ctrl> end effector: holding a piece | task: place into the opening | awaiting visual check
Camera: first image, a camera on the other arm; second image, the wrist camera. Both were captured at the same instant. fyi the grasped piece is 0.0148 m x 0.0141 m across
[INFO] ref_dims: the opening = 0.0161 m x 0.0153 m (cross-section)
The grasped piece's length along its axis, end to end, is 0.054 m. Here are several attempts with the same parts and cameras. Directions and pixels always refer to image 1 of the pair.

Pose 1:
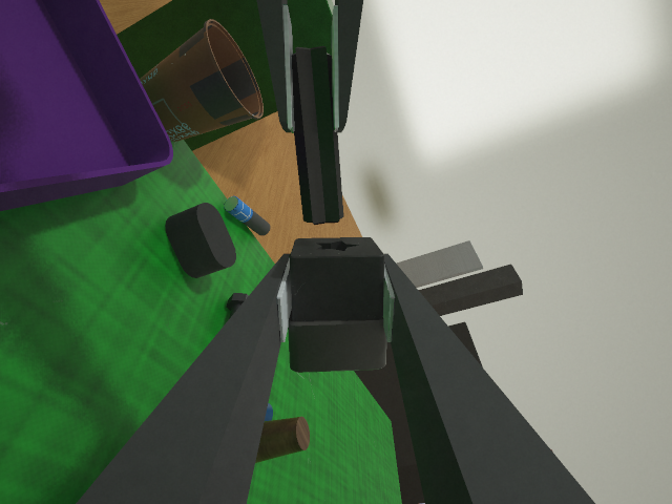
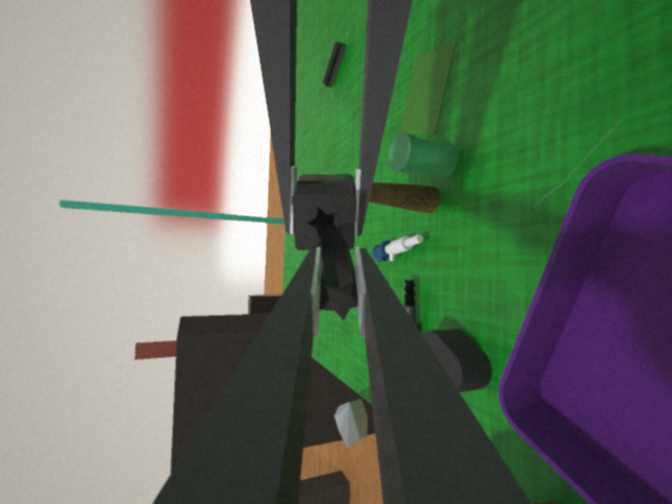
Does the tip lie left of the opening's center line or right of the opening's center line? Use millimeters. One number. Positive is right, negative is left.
-3.7

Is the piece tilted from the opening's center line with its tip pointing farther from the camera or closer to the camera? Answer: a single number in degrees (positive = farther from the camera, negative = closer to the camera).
0.5

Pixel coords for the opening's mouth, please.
(335, 245)

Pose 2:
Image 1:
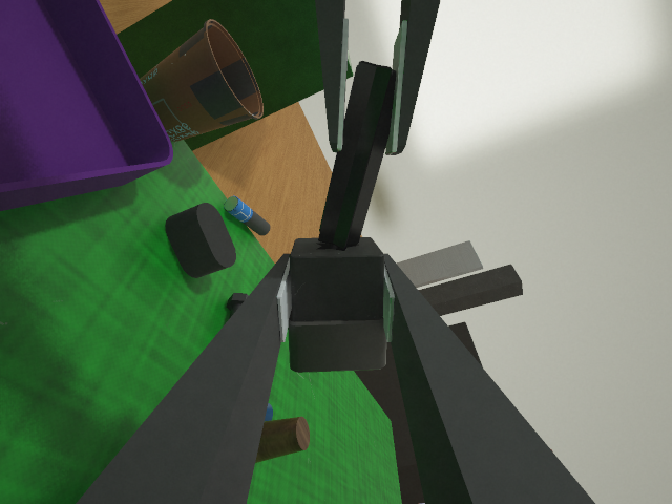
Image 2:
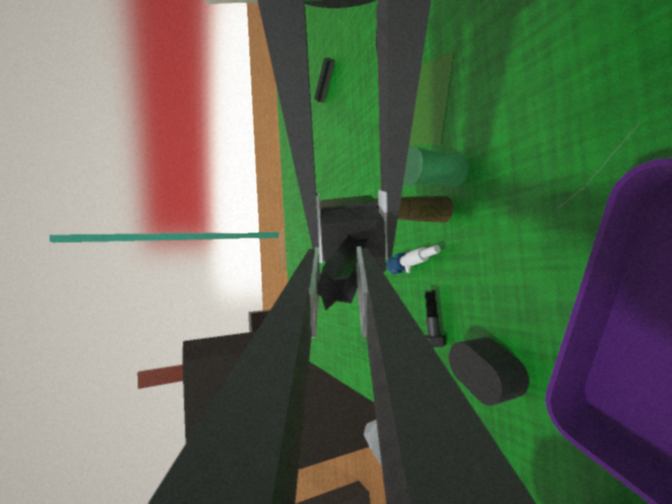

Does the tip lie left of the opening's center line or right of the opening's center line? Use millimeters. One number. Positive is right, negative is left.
0.2

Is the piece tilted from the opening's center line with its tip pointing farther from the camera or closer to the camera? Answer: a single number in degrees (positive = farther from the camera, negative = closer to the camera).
9.6

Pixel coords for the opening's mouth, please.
(335, 245)

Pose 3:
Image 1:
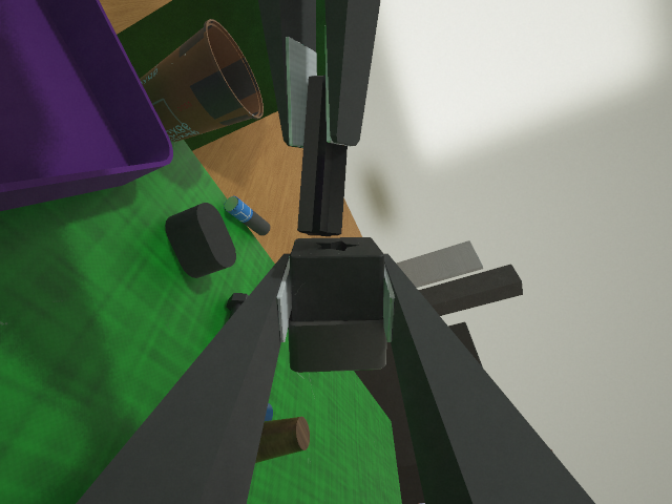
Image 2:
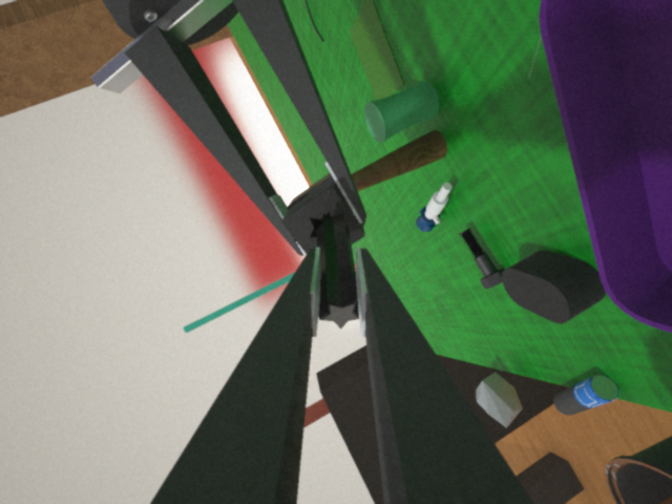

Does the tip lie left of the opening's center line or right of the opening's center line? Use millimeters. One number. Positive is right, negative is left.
-5.5

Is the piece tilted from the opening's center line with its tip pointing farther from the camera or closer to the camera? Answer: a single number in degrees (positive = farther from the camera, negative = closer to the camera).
-16.8

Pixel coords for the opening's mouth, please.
(335, 245)

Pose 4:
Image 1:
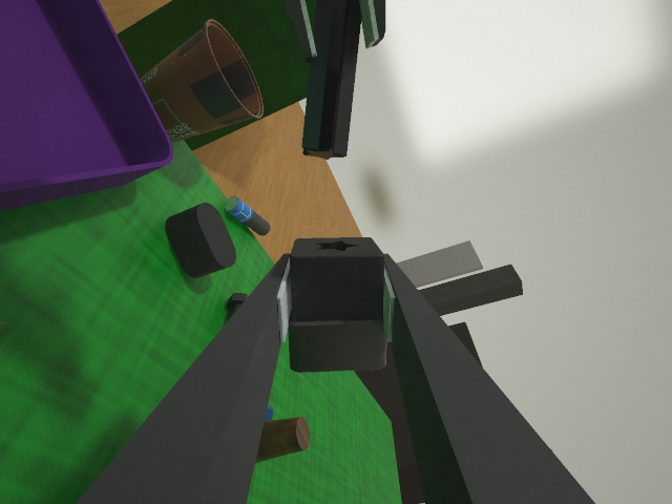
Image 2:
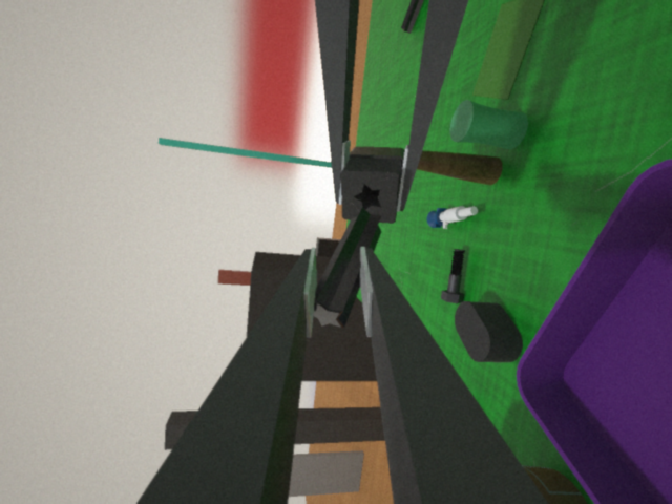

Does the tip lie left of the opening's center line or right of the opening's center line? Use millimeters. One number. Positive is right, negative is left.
-4.0

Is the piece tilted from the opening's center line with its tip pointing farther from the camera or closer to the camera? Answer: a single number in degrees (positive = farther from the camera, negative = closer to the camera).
-10.7

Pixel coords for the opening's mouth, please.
(335, 245)

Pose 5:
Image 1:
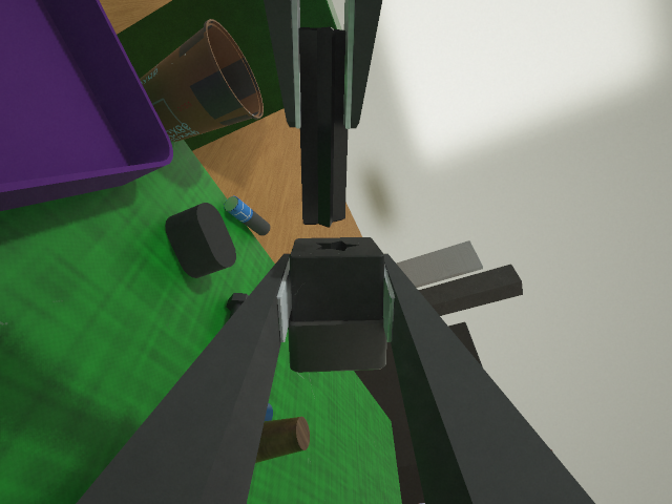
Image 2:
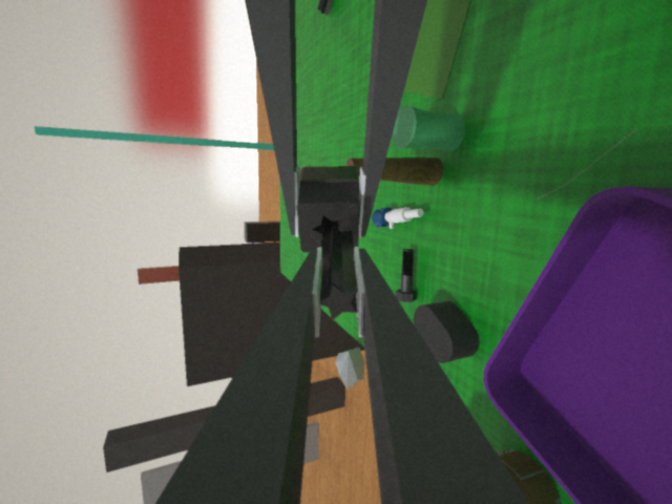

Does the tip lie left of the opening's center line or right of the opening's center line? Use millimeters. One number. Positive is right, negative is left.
-4.4

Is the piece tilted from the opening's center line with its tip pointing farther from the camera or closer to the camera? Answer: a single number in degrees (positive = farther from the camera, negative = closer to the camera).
13.4

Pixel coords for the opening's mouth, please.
(335, 245)
